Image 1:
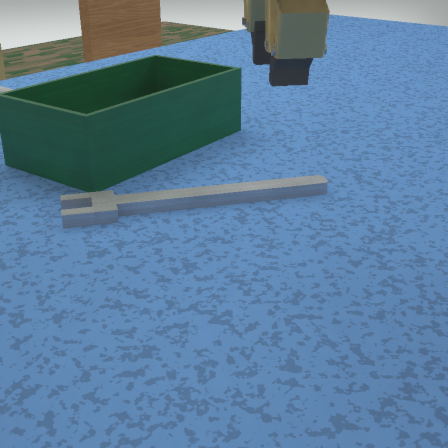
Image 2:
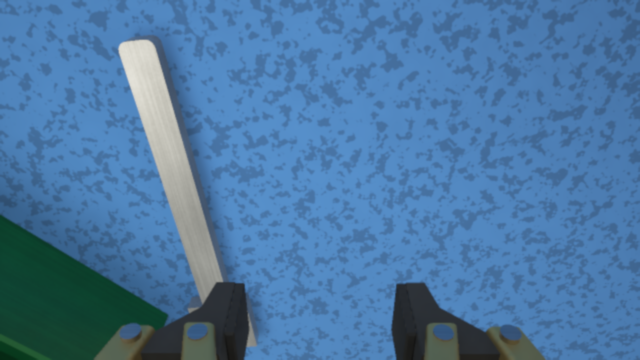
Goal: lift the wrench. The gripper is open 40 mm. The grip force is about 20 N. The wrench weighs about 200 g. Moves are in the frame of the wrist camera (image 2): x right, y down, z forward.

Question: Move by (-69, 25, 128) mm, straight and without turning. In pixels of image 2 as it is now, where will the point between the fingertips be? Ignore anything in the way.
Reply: (196, 287)

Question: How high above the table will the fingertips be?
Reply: 1 mm

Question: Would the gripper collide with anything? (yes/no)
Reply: yes

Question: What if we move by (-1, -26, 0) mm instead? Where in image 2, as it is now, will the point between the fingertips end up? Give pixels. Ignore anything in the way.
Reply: (315, 212)
